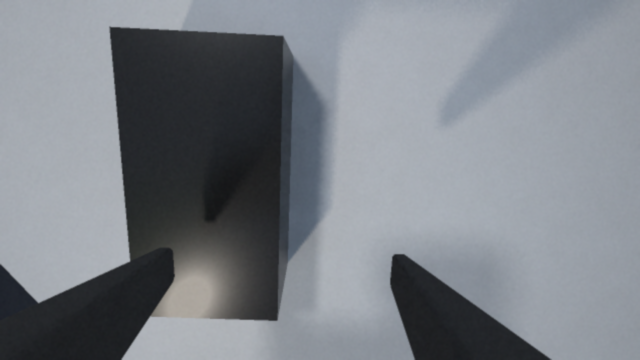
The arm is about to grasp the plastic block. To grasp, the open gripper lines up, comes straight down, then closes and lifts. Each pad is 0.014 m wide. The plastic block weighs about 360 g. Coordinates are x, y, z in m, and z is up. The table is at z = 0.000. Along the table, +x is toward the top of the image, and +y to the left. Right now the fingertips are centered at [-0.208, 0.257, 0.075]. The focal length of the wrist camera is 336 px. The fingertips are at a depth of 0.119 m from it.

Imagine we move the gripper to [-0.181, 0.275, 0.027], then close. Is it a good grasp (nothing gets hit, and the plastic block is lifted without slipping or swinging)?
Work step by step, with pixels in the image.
Open fingertips: [172, 165] and [334, 170]
Their height above the table: 0.027 m
Way in: a finger hits the plastic block at [140, 164].
Answer: No

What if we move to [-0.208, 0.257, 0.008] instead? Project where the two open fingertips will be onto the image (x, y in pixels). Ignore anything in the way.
[224, 206] and [364, 210]

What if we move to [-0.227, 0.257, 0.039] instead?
[209, 265] and [372, 270]
